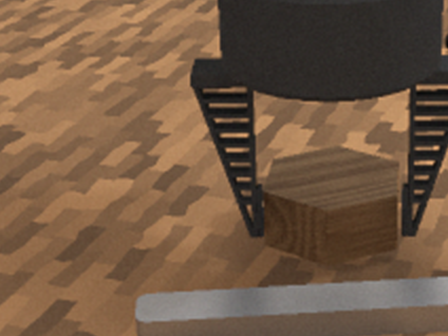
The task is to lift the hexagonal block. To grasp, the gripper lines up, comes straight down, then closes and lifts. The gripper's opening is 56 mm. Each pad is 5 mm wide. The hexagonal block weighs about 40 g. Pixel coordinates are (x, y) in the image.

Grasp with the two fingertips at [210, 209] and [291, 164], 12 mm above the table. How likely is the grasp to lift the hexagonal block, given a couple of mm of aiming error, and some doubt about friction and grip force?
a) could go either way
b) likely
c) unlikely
c
